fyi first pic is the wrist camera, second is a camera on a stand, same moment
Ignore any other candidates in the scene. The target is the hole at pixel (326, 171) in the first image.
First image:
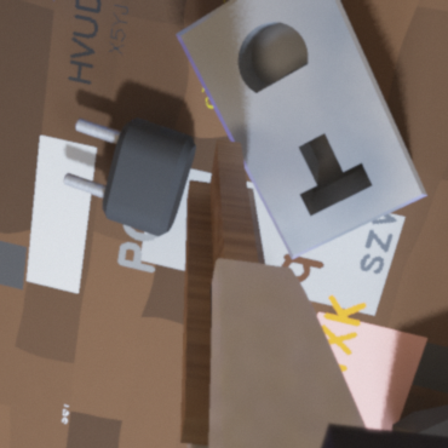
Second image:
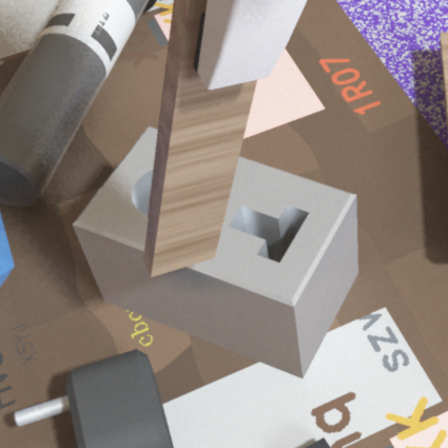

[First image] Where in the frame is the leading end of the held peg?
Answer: (223, 172)

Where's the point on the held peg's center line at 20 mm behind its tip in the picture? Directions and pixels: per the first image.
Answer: (225, 203)

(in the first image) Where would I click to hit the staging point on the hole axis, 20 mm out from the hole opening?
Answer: (325, 184)

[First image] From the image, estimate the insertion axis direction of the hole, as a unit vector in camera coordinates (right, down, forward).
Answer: [0.17, -0.39, 0.90]

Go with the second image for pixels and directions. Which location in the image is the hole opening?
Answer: (264, 226)

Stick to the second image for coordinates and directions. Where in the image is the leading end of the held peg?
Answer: (170, 240)

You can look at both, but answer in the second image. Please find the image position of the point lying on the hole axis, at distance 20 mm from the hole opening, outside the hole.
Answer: (257, 181)

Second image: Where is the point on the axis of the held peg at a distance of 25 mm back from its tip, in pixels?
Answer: (179, 185)

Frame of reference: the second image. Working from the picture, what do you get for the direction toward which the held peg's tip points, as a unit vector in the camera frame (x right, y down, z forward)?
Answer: [-0.24, 0.55, 0.80]

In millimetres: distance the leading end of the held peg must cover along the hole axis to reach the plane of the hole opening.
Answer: 14.9 mm

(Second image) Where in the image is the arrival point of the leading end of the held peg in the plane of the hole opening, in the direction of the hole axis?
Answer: (180, 272)

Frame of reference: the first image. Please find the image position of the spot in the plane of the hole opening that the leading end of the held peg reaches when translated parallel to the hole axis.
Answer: (230, 163)

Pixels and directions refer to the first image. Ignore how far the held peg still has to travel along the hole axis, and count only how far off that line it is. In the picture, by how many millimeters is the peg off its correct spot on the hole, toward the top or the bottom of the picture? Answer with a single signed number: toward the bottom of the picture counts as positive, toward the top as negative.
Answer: -1.3 mm

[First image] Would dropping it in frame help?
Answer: Yes

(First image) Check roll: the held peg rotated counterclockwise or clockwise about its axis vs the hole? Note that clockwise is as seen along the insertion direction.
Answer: clockwise

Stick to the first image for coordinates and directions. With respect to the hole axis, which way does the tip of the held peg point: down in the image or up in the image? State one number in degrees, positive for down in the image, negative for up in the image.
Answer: -11

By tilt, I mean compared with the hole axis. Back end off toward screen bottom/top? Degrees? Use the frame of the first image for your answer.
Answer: Toward screen bottom, 11°

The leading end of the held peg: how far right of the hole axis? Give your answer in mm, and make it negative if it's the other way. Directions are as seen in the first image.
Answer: -27.1

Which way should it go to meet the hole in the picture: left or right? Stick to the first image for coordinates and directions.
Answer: Right
